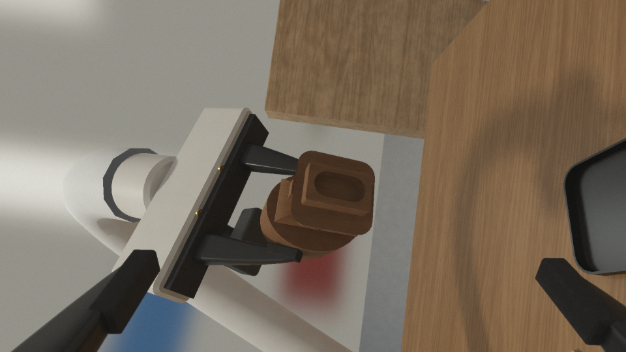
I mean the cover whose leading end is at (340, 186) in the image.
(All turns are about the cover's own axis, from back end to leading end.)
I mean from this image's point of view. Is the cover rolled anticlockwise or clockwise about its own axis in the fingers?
anticlockwise
